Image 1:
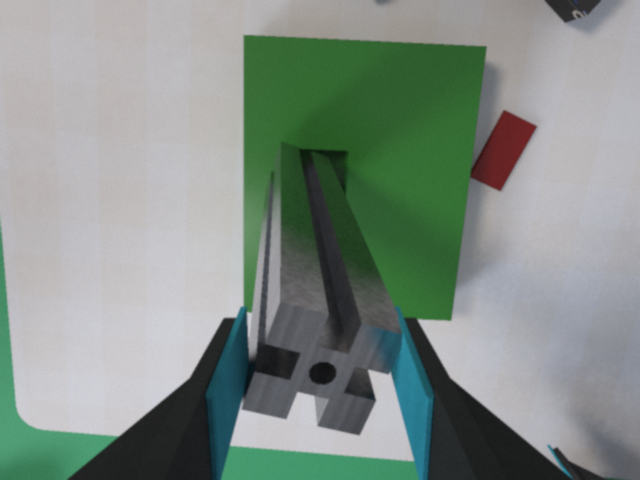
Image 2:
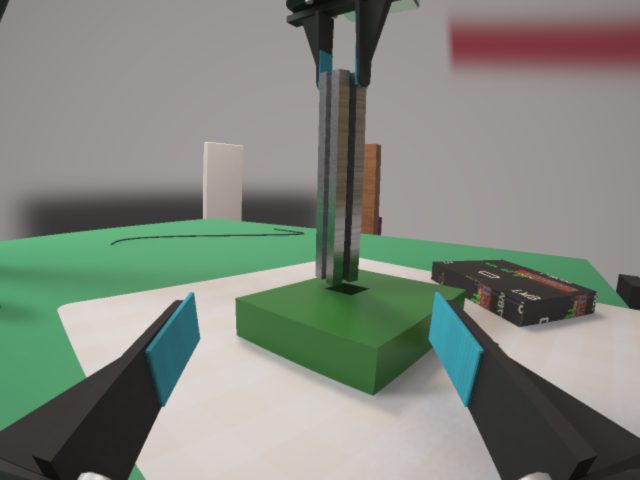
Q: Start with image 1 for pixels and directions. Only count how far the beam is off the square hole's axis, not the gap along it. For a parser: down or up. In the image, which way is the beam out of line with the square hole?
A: up
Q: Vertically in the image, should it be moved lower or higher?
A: Lower
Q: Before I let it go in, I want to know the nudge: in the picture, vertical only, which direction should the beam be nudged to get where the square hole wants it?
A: Down
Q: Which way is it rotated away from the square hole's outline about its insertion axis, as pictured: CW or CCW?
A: CW
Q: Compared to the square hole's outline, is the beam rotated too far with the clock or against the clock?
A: with
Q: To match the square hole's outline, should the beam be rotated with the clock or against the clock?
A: against
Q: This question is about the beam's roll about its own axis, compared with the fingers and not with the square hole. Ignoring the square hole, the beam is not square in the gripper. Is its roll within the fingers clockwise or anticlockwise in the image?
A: Clockwise
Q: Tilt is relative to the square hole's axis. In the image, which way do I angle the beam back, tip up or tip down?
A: Tip down
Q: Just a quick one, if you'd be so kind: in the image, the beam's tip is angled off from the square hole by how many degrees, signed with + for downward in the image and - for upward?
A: -6°
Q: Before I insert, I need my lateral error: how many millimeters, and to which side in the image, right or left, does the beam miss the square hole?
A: 10.2 mm, left
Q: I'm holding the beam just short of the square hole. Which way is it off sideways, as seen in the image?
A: Left.
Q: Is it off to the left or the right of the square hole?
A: left
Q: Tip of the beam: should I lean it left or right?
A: Right.
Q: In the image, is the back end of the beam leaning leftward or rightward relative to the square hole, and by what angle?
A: Rightward, 4°
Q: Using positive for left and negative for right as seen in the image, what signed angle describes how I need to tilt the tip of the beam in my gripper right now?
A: -4°
